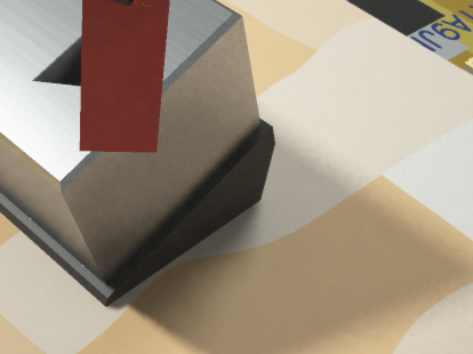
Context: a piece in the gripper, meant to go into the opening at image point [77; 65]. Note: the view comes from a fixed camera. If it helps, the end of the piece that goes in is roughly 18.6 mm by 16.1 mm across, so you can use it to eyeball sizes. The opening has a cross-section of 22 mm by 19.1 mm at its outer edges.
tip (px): (117,136)
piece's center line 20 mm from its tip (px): (120,75)
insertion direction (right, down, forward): [0.22, 0.59, 0.77]
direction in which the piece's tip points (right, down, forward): [-0.01, 0.76, 0.64]

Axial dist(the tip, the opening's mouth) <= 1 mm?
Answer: no
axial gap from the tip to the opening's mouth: 14.1 mm
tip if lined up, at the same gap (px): (65,35)
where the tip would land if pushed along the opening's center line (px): (128,165)

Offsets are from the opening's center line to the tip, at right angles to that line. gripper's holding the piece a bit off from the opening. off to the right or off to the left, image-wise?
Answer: to the right

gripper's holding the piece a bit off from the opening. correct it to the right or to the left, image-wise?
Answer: to the left

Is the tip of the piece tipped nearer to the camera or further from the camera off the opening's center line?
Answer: nearer

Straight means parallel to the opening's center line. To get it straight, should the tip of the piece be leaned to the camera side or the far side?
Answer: Lean it 8° to the far side.

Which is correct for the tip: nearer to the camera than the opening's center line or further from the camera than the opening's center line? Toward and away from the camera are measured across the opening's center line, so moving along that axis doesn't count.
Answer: nearer

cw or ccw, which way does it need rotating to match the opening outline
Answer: cw

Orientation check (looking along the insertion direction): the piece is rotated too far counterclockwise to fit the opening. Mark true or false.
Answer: True

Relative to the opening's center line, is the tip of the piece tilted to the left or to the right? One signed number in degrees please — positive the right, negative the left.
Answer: -16

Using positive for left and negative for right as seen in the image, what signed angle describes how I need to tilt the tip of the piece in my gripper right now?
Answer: -16°
